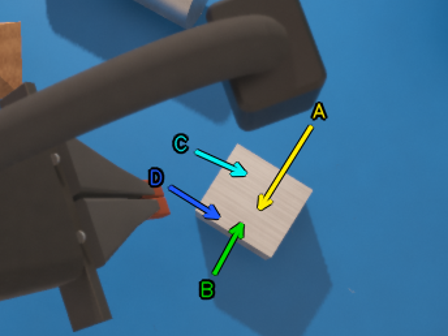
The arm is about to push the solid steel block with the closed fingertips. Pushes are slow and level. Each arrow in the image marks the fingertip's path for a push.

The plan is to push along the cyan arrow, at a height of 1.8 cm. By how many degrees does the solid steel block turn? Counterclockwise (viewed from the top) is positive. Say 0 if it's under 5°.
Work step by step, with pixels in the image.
The push goes from (196, 152) to (244, 173).
In the image, it goes mostly right.
The center of mass is at (252, 203).
The push's line passes above the center of mass.
Pushing right, above the center of mass, turns it clockwise.
Answer: -16
